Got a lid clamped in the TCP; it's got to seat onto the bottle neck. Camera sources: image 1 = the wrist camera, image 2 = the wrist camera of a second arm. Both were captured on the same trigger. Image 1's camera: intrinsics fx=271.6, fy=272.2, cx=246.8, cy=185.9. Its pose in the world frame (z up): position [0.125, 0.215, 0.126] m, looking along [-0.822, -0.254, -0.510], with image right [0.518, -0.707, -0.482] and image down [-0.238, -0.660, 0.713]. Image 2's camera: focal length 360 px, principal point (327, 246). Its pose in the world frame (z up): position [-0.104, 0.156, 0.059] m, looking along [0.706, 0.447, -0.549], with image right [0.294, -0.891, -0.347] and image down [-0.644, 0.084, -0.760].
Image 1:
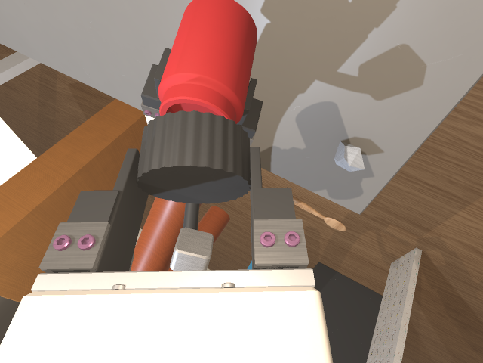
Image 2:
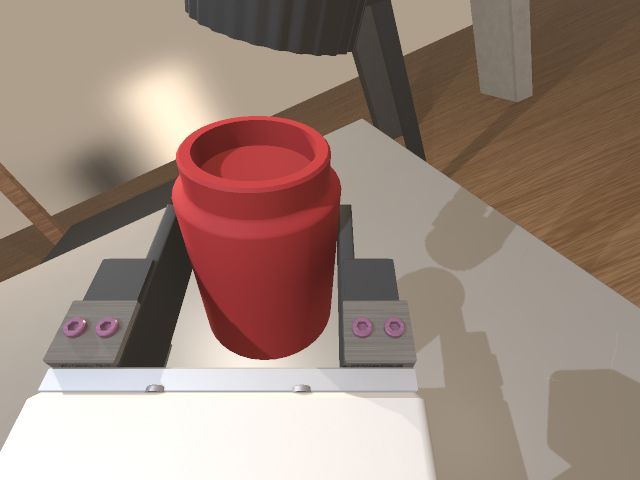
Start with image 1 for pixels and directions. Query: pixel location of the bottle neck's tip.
(196, 123)
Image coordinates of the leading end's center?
(198, 141)
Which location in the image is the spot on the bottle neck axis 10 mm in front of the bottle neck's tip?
(193, 137)
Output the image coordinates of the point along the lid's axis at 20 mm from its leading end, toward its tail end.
(195, 180)
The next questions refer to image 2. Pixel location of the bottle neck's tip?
(255, 146)
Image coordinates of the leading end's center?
(274, 25)
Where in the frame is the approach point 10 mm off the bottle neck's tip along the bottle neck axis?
(252, 113)
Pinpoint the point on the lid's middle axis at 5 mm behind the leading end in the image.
(276, 6)
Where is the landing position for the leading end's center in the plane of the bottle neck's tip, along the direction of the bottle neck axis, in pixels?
(278, 111)
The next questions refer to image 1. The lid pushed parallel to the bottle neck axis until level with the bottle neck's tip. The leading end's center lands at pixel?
(208, 98)
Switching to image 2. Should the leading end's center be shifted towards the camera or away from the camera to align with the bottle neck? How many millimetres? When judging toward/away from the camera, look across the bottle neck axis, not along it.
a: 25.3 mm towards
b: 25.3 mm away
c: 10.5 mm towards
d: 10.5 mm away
a
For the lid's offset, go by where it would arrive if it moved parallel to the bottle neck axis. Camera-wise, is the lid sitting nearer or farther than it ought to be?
farther
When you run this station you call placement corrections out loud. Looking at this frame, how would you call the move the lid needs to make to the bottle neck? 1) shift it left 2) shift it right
1
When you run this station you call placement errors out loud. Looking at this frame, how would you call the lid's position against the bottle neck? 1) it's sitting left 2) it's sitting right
2
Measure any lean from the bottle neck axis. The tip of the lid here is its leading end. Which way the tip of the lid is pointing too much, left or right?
It points too much to the left.
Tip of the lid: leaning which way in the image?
Left
